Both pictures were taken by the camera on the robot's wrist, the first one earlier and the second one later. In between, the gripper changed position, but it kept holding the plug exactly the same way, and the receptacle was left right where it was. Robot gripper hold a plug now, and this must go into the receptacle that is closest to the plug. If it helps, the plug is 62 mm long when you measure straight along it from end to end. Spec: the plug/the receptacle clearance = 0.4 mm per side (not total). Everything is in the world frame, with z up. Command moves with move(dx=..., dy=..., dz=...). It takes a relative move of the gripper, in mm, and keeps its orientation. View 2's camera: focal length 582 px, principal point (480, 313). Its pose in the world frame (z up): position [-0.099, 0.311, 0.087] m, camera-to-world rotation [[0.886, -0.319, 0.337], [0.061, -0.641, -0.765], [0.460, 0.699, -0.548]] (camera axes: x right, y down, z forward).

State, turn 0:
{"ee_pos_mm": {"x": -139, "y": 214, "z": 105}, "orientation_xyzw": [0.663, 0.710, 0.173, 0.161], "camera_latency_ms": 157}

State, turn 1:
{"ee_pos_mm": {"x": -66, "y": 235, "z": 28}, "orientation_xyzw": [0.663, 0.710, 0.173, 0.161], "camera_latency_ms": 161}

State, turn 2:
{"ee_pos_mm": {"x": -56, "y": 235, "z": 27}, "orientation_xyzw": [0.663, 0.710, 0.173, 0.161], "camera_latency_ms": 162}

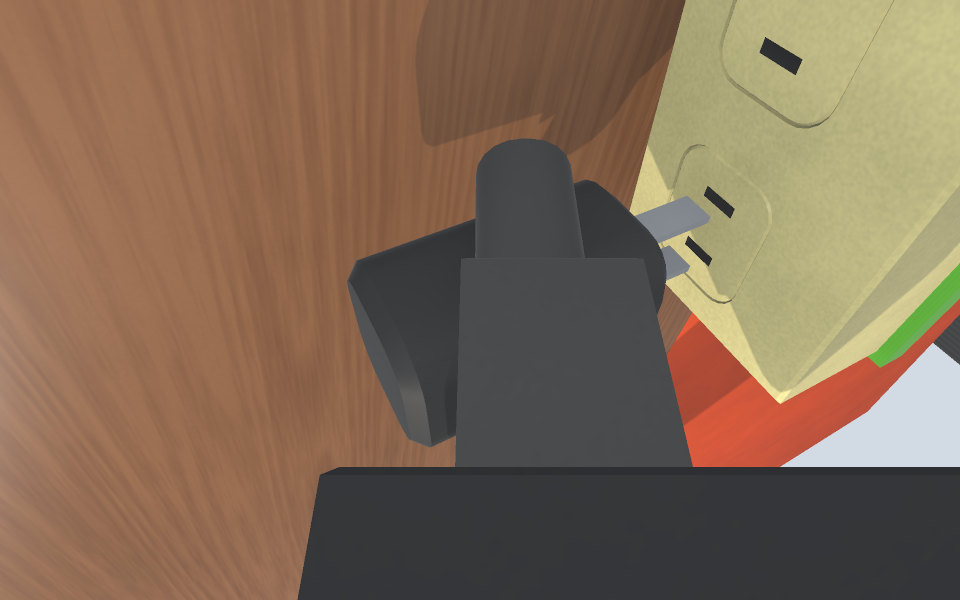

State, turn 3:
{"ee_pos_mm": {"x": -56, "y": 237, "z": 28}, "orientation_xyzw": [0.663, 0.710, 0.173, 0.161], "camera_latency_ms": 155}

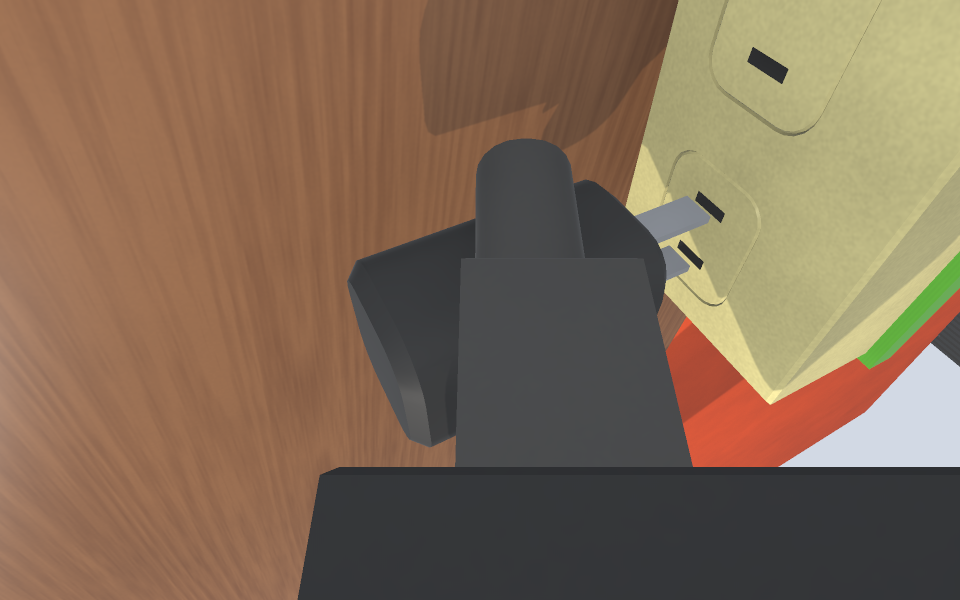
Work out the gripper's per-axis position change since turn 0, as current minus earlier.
{"x": 83, "y": 23, "z": -77}
